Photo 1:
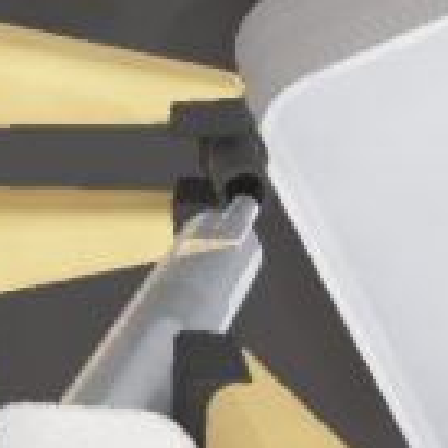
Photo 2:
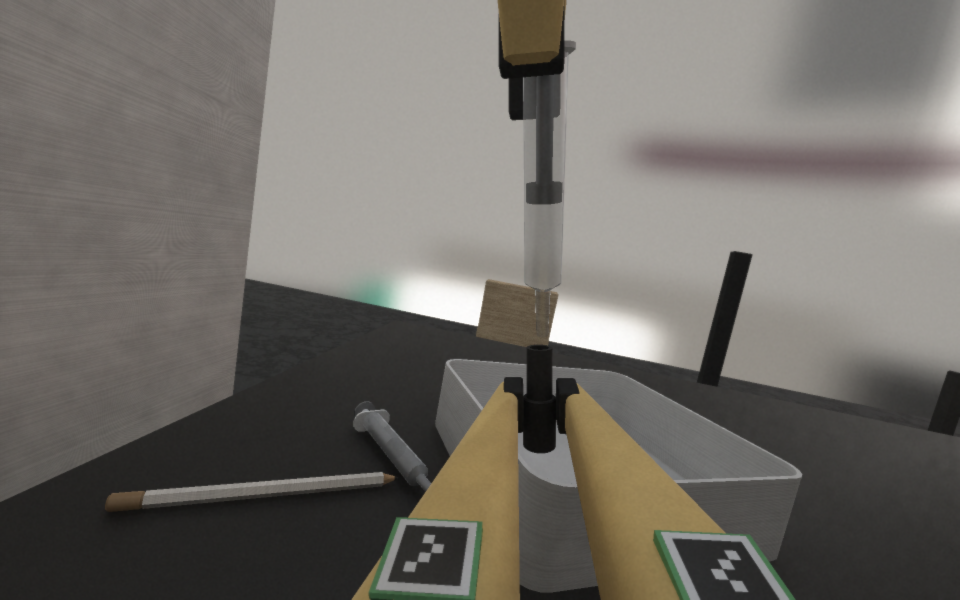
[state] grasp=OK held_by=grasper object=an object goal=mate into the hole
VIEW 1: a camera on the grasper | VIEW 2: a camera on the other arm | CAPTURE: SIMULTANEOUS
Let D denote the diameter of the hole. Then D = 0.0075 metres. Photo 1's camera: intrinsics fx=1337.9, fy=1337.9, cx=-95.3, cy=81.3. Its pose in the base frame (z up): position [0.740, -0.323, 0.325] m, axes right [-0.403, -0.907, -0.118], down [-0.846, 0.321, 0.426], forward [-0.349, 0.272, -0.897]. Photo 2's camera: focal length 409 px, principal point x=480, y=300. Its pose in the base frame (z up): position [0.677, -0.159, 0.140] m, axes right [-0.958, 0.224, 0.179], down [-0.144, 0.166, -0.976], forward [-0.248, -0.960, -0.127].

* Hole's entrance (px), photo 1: x=245, y=192
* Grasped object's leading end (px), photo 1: x=245, y=207
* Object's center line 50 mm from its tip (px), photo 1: x=179, y=314
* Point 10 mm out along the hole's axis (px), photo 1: x=250, y=210
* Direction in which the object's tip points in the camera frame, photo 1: [0.42, -0.23, 0.88]
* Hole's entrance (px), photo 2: x=539, y=347
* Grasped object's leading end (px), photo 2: x=542, y=334
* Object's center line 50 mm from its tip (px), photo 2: x=543, y=206
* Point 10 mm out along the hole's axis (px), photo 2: x=539, y=322
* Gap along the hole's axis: 5 mm
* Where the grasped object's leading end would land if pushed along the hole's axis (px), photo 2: x=542, y=347
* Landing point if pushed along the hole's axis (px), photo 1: x=242, y=197
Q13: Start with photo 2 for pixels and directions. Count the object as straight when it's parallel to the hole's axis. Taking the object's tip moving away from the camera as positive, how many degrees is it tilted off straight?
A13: 16.3°
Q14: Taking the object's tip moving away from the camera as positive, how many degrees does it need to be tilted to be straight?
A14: -16.3°
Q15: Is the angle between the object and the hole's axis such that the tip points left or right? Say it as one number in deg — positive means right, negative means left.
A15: -0.4
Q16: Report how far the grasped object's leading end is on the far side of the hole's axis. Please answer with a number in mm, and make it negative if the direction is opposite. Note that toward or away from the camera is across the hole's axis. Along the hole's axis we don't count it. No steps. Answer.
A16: 0
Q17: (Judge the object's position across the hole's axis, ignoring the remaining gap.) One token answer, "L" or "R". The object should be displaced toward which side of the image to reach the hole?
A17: L
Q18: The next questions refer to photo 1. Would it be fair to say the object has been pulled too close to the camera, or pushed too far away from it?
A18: pushed
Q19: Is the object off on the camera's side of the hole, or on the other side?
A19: the other side
